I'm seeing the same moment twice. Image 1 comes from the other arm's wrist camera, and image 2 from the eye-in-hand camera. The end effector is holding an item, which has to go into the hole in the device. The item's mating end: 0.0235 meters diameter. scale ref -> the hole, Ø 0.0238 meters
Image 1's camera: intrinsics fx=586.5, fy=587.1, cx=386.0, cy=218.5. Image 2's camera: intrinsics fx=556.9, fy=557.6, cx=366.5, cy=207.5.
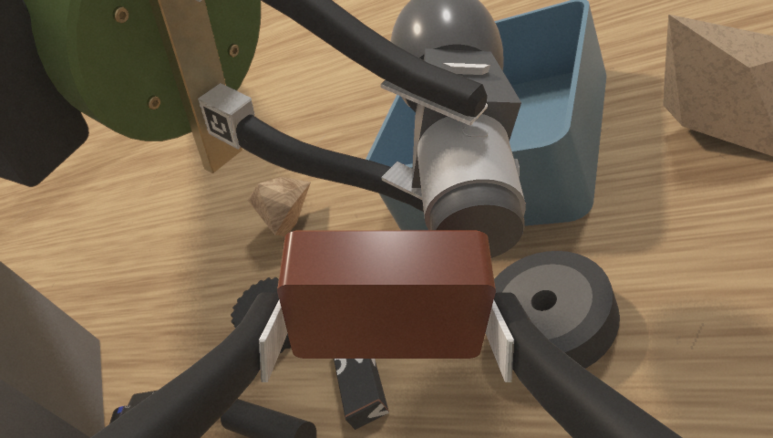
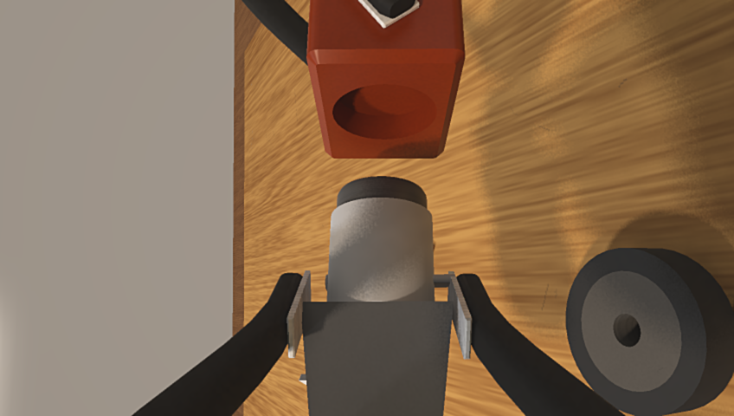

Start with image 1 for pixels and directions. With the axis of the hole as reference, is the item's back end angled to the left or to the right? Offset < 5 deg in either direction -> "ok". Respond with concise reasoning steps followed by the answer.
Leading end at (478, 234)
50 mm back along its center line: (455, 107)
If it were straight, that would be at (461, 108)
The difference has a component of 6.7 px to the left
At about 3.28 px/mm, that's 6.7 / 3.28 = 2.0 mm
Its back end leans asin(2.0 / 50) = 2° that way, so its leading end points to the right
=> ok
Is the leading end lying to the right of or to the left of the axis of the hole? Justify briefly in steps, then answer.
Leading end at (478, 234), hole at (379, 266)
Gap along the axis ≈ 9.6 mm
Pushed straight in, it lands at (482, 265)
Its miss has a component of 103.3 px to the right
Scale that way ≈ 4.16 px/mm
Offset = 103.3 / 4.16 = 24.8 mm
=> right
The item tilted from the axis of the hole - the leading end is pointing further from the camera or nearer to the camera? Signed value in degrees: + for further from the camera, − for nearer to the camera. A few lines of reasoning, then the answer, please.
Leading end at (478, 234)
50 mm back along its center line: (455, 107)
If it were straight, that would be at (461, 108)
The difference has a component of 1.9 px nearer to the camera
At about 2.59 px/mm, that's 1.9 / 2.59 = 0.7 mm
Its back end leans asin(0.7 / 50) = 1° that way, so its leading end points further from the camera
=> 1
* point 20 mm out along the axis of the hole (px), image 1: (379, 205)
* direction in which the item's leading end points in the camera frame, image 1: [0.04, 0.76, -0.65]
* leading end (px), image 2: (381, 195)
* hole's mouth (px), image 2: (384, 114)
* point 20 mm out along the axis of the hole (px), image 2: (384, 195)
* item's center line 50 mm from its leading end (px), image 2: (379, 395)
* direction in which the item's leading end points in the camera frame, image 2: [0.02, -0.91, 0.41]
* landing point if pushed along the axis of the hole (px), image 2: (381, 162)
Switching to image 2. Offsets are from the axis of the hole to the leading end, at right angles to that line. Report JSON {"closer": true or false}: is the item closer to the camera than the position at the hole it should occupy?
{"closer": false}
